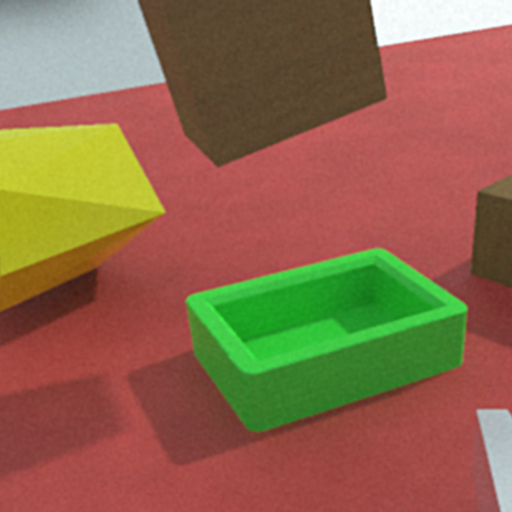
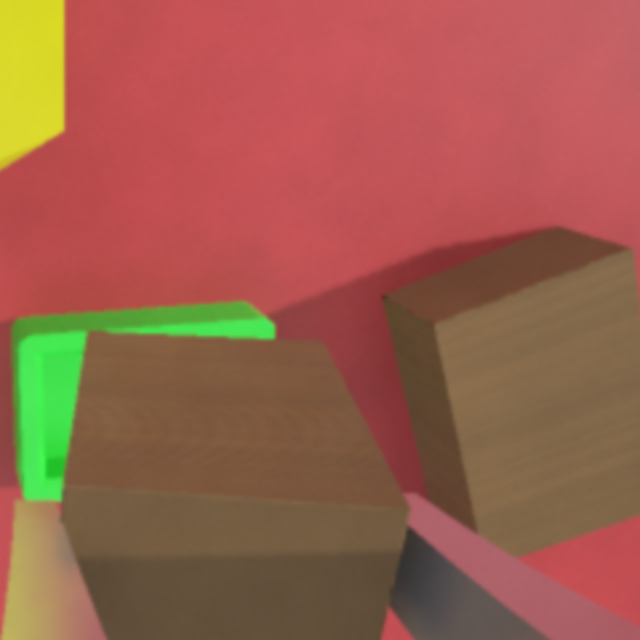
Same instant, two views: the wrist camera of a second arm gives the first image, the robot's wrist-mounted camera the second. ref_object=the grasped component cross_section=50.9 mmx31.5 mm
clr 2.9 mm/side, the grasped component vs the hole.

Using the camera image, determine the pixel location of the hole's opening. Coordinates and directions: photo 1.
[322, 302]

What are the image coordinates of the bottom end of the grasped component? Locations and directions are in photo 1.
[282, 118]

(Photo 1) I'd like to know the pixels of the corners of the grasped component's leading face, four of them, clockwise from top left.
[186, 135], [338, 76], [385, 99], [218, 167]

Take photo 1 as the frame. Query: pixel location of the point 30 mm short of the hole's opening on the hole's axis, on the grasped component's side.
[318, 205]

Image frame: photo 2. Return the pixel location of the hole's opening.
[144, 415]

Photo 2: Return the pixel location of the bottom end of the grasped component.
[194, 400]

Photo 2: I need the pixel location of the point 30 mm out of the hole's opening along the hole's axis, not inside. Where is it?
[170, 456]

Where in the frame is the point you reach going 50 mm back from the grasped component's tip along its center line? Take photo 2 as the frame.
[207, 498]

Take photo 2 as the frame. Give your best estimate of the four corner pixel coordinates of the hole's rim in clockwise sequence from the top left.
[43, 359], [249, 344], [240, 467], [45, 481]

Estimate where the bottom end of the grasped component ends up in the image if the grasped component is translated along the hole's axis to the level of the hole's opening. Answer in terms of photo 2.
[148, 340]

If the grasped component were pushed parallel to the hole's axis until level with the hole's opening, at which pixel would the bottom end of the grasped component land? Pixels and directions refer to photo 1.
[292, 274]

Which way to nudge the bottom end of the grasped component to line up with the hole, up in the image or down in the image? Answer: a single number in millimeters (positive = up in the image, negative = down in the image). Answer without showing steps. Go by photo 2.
-22

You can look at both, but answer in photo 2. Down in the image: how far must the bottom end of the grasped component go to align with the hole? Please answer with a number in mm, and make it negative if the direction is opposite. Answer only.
+22

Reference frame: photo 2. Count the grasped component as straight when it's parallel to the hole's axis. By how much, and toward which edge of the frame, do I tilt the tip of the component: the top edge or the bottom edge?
2° toward the bottom edge

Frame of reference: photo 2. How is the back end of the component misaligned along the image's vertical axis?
Tilted down

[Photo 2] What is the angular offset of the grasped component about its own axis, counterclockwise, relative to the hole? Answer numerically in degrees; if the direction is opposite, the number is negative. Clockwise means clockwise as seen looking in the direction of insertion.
-3

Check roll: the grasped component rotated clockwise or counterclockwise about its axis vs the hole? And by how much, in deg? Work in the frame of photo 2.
Clockwise, 3°

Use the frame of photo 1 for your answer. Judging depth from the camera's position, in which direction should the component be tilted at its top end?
Away from the camera's position

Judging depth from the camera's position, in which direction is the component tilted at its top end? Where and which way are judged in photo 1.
Toward the camera's position
